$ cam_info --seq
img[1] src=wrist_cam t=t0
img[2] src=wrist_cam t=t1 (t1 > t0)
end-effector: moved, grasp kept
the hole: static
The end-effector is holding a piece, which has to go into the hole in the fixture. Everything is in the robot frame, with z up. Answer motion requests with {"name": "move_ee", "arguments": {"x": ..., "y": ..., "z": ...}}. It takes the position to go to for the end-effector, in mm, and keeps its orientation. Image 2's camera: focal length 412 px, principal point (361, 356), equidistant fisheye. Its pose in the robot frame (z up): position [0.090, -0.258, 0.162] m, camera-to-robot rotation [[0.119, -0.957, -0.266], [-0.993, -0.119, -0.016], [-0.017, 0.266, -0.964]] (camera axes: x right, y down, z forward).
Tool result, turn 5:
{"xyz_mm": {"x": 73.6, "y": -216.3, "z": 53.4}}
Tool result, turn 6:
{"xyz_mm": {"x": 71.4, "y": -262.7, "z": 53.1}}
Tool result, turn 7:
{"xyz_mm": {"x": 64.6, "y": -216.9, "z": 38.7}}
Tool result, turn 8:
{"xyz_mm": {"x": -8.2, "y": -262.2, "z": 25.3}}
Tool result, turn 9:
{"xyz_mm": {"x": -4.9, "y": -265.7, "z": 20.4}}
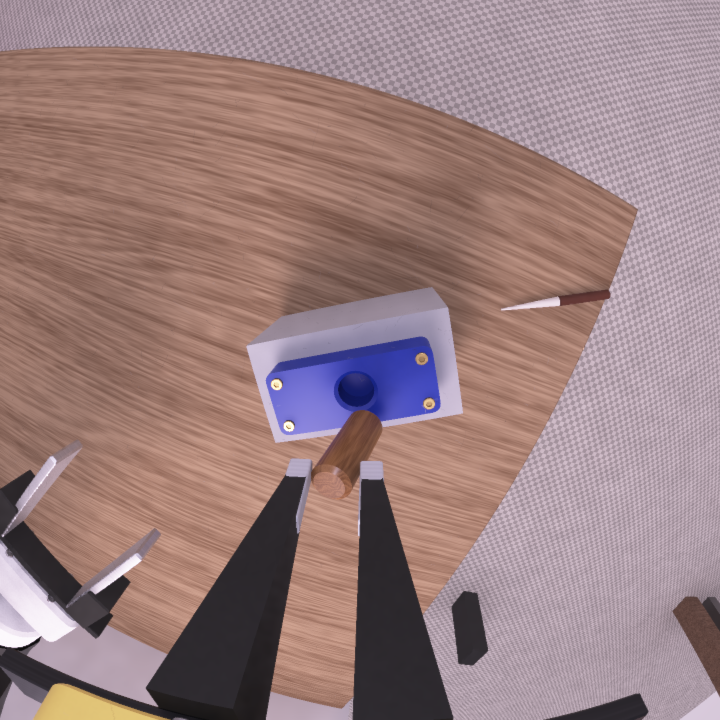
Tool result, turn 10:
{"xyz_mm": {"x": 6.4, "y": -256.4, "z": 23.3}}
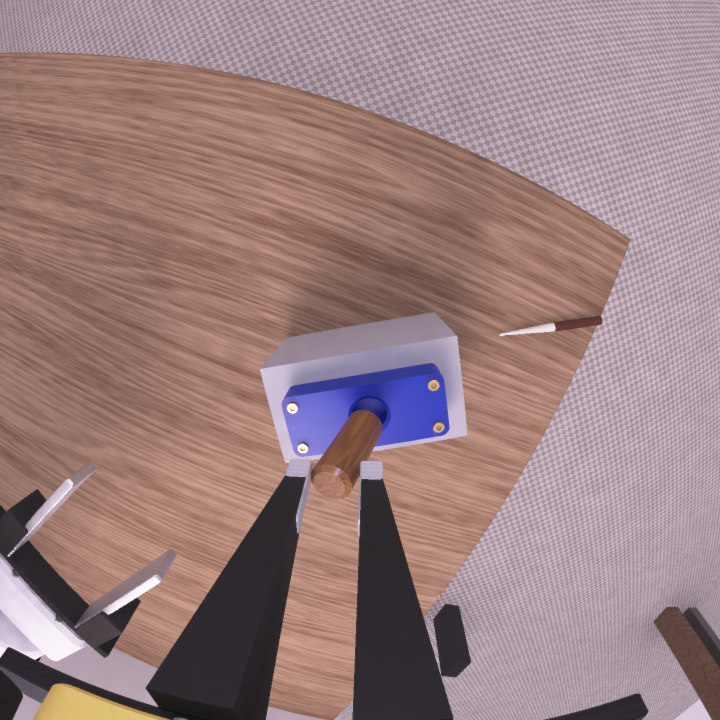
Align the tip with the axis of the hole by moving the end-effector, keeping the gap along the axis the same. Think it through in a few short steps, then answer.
Now at {"x": 6.4, "y": -256.4, "z": 23.3}
Move by {"x": 0.2, "y": -1.5, "z": 0.0}
x: 6.4 + 0.2 = 6.6
y: -256.4 - 1.5 = -257.9
z: 23.3 + 0.0 = 23.3
=> {"name": "move_ee", "arguments": {"x": 6.6, "y": -257.9, "z": 23.3}}
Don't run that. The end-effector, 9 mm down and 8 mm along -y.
{"name": "move_ee", "arguments": {"x": 6.4, "y": -264.4, "z": 14.3}}
